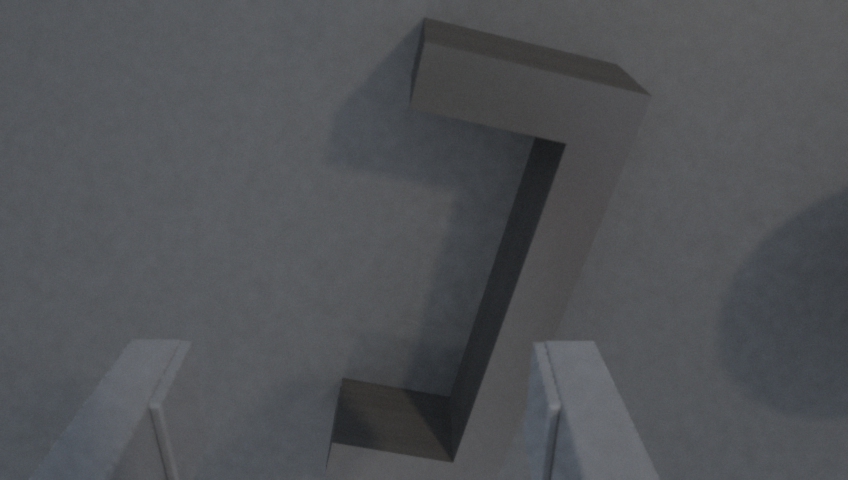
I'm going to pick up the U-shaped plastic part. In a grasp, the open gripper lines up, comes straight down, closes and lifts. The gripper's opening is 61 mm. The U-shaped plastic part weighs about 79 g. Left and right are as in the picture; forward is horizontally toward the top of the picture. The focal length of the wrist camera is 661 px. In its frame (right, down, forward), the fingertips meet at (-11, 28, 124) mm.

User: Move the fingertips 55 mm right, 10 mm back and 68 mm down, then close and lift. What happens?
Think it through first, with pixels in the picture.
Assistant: Open fingertips: (469, 257) and (682, 258)
Their height above the table: 7 mm
Way in: clear.
The fingers overlap it by 22 mm from their tips.
Width at the pads: 18 mm
Once gripped, the pads press on it head-on.
Weight: about 79 g
Center of mass: (490, 293), 13 mm horizontally from the middle of where it's gripped
The pads can hold that.
Answer: It's held firmly, and lifts cleanly.
